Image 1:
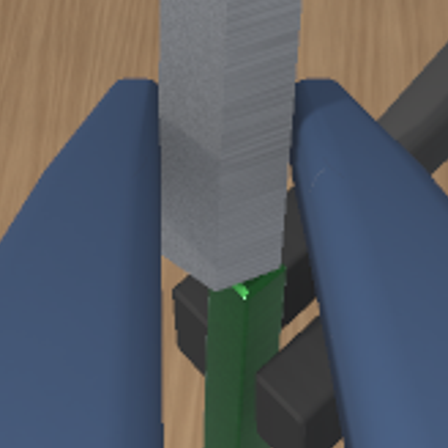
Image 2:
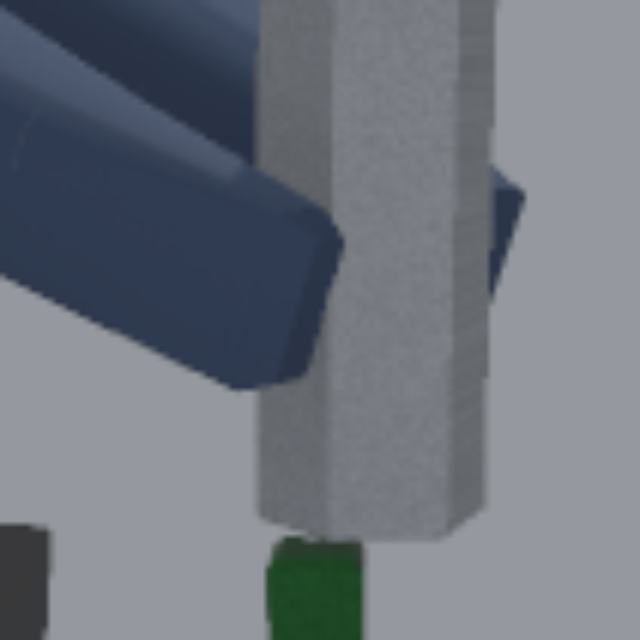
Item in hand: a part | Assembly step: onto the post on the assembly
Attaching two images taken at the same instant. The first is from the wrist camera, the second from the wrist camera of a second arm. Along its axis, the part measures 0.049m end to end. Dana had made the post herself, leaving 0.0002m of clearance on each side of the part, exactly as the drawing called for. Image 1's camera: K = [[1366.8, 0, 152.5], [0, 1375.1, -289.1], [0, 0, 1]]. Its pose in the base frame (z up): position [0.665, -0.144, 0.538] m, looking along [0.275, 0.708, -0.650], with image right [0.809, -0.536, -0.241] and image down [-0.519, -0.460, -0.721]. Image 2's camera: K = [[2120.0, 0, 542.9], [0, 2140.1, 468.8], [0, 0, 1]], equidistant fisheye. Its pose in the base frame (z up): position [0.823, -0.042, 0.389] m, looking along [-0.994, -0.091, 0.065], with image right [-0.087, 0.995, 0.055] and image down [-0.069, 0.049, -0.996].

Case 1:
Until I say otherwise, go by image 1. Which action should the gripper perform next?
Roll the part 18.7° counterclockwise, as seen from its tail end. Shift the part 3.0 mm right and 2.0 mm closer to the camera. Then guide it straight on.
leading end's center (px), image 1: (222, 231)
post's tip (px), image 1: (248, 261)
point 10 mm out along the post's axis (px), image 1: (251, 203)
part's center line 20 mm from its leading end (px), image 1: (227, 109)
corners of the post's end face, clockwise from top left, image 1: (214, 258), (248, 232), (281, 263), (247, 291)
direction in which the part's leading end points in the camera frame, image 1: [0.00, 0.84, 0.54]
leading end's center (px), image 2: (371, 515)
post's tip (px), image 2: (317, 547)
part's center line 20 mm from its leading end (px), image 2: (374, 213)
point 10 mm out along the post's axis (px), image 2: (317, 398)
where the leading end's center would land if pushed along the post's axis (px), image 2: (370, 545)
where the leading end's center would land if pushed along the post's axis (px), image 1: (221, 243)
